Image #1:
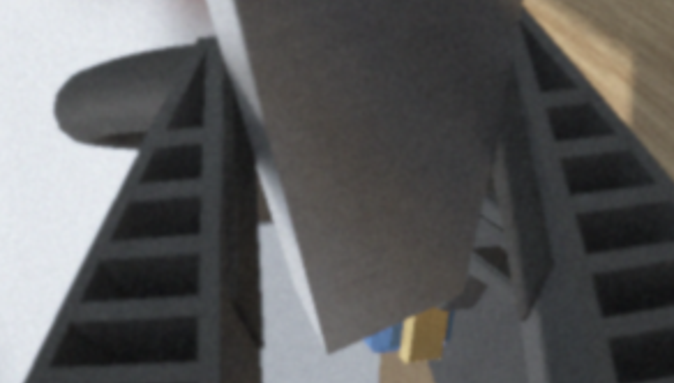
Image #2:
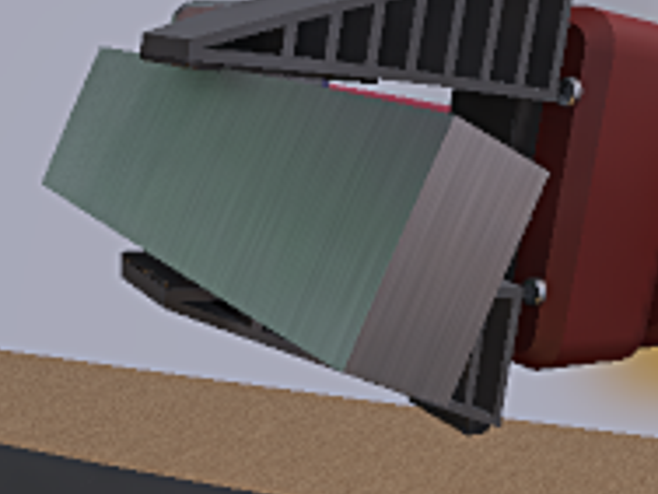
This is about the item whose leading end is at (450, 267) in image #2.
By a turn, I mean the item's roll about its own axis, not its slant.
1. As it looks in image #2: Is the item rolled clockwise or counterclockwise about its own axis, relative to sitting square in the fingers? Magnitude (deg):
20° clockwise
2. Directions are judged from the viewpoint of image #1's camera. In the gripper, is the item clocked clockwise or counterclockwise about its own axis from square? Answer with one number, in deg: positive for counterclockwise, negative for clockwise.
20
